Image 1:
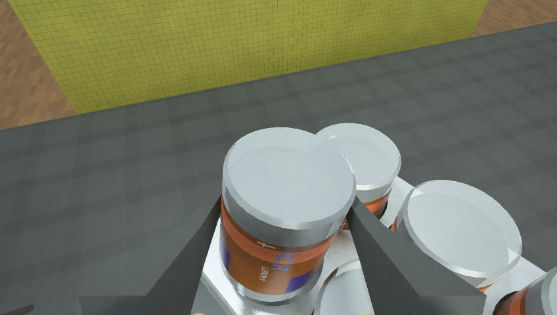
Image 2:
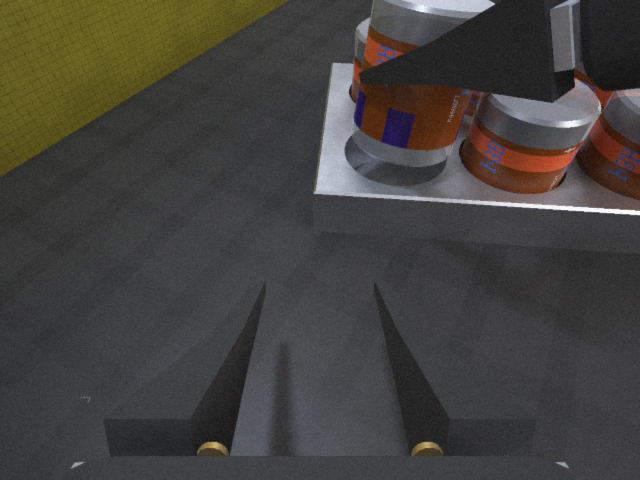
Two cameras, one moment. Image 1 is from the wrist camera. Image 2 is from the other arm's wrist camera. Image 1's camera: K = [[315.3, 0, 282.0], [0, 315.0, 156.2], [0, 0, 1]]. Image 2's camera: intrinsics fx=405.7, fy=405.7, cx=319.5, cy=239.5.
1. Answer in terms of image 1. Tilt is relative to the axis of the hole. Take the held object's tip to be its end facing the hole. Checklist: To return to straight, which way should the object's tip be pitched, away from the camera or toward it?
The tip should be pitched 2° away from the camera.
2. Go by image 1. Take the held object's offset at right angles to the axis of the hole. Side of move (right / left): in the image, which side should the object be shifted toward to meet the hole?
Right
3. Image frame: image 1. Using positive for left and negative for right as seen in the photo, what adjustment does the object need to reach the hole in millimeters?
-3.3 mm
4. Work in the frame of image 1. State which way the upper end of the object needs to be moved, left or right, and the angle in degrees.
Left, 10 degrees
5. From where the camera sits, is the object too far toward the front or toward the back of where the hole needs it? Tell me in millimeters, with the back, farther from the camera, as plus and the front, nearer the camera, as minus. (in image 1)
-4.0 mm
